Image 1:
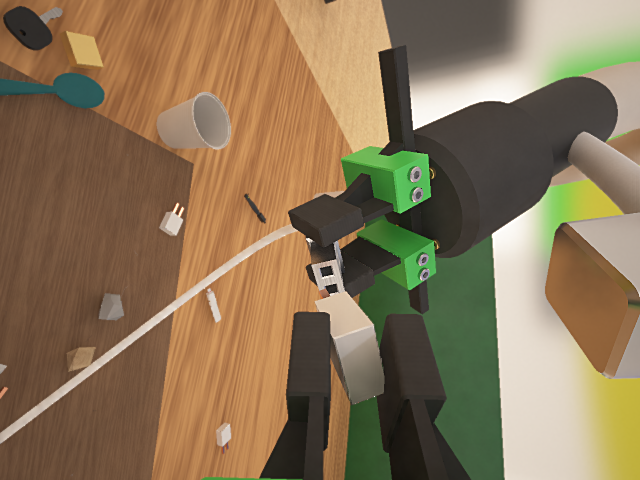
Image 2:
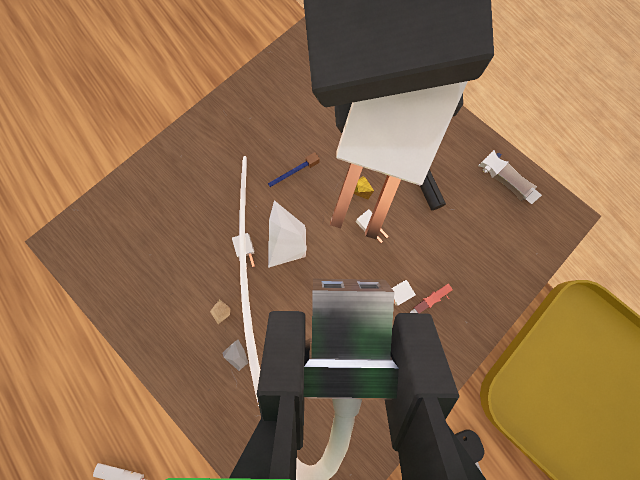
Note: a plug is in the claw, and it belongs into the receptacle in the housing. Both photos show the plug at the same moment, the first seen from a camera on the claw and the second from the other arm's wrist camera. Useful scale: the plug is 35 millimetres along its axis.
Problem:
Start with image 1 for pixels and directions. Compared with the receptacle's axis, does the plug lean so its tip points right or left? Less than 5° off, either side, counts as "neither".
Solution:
Left
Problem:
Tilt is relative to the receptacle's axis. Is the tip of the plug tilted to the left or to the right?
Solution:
The tip is tilted to the left.
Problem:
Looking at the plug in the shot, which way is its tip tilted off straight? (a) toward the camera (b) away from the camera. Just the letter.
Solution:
b
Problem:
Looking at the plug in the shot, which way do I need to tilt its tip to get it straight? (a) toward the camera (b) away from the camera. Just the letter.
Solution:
a
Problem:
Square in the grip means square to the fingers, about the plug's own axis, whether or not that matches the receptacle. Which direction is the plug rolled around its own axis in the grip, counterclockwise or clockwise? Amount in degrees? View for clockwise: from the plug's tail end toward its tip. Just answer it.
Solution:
Counterclockwise, 16°
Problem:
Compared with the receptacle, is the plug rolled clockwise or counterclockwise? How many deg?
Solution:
Clockwise, 1°
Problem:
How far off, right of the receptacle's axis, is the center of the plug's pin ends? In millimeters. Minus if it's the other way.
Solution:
-1.9
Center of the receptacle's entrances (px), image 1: [329, 281]
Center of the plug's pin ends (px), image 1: [326, 304]
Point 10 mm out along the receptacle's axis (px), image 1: [331, 300]
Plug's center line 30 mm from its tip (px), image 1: [355, 354]
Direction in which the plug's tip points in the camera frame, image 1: [-0.19, -0.19, 0.96]
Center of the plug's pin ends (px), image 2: [352, 230]
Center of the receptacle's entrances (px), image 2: [351, 284]
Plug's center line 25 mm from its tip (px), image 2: [397, 111]
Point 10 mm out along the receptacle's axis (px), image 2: [353, 239]
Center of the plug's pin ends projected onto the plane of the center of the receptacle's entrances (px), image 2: [350, 282]
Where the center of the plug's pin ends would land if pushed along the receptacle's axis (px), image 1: [323, 282]
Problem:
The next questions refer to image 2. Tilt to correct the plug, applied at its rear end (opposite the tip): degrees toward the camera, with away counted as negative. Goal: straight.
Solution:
-12°
